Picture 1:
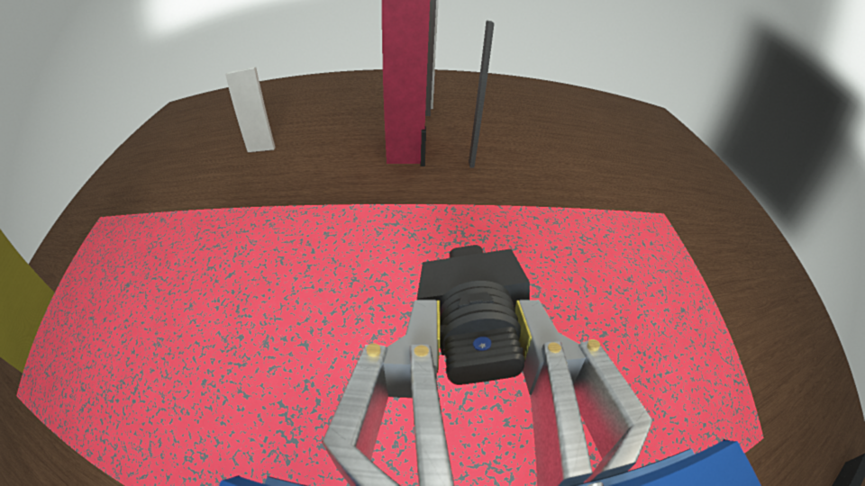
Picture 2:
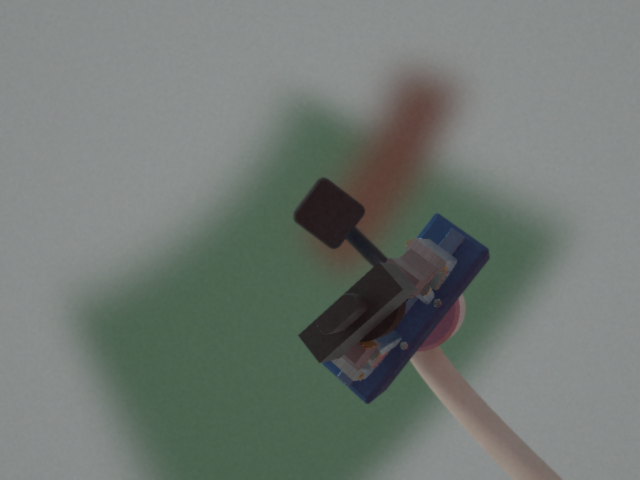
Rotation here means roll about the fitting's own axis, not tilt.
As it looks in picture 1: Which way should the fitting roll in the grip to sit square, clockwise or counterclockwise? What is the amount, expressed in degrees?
clockwise, 11°
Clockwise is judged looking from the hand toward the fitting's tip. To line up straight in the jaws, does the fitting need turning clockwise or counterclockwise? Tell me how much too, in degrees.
clockwise, 11°
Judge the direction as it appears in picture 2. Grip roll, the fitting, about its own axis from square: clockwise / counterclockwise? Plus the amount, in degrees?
clockwise, 11°
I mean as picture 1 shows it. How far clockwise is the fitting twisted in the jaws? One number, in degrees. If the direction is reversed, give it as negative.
-11
